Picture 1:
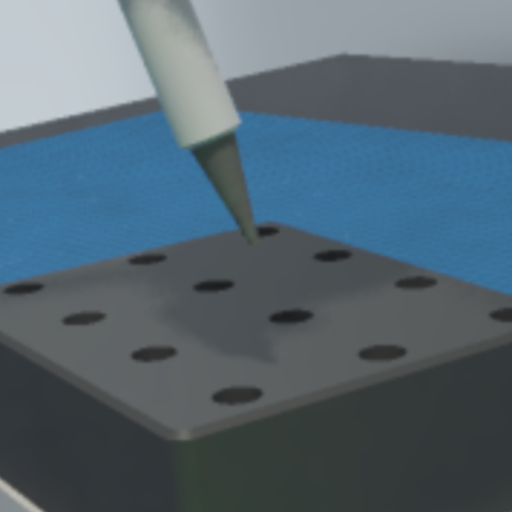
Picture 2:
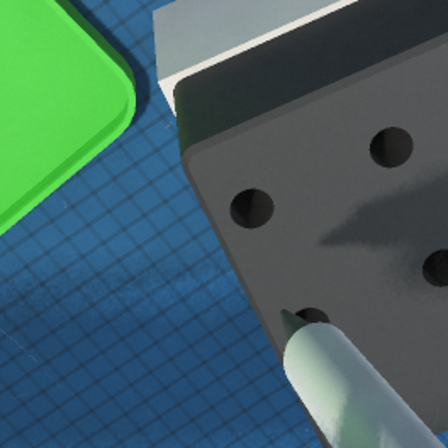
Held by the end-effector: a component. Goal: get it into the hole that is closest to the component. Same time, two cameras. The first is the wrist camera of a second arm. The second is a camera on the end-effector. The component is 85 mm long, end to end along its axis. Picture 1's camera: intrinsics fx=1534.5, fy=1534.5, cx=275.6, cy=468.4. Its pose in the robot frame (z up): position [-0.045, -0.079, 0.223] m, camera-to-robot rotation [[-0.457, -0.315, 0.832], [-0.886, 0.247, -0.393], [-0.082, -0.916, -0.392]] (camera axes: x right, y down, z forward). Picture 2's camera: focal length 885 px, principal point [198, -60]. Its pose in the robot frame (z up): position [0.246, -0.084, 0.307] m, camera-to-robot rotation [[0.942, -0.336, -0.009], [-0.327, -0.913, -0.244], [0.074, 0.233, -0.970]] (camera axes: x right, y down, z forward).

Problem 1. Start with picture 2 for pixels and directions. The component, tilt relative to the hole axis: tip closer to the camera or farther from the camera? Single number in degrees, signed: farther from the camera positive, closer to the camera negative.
15
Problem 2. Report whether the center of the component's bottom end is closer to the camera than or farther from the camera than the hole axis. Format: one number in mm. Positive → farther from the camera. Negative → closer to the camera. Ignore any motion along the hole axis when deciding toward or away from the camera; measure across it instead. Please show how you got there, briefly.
Picture 2: tip at [283, 313], hole at [251, 208]
Picture 1: tip at [254, 243], hole at [237, 395]
Let g be the gap along the axis, d the offset away from picture 2's camera, and s the offset to the right in picture 2
s ≈ 1.1 mm
In picture 2 it looks 22.6 mm out along the axis: 0.52 g + 0.85 d = 22.6
In picture 1 it looks 30.7 mm out along the axis: 0.94 g + 0.11 d + 0.33 s = 30.7
Solving: g = 31.4 mm, d = 7.4 mm
So: 7.4
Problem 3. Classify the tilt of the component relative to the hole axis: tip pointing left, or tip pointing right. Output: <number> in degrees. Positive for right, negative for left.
-10
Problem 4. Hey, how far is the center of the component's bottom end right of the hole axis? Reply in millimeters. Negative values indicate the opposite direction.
1.1
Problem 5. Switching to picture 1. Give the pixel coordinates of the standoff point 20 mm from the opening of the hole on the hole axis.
[228, 304]
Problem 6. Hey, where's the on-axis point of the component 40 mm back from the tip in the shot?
[177, 57]
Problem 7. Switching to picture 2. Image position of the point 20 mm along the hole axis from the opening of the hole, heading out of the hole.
[263, 255]
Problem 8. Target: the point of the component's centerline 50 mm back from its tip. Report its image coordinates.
[368, 424]
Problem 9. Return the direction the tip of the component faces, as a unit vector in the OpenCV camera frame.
[-0.18, 0.06, 0.98]
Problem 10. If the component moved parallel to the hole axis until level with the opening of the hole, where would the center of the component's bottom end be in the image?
[262, 233]
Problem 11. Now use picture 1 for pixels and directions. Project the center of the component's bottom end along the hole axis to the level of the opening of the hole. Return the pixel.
[267, 387]
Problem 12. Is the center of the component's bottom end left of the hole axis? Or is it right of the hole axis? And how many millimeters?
right, 6.6 mm
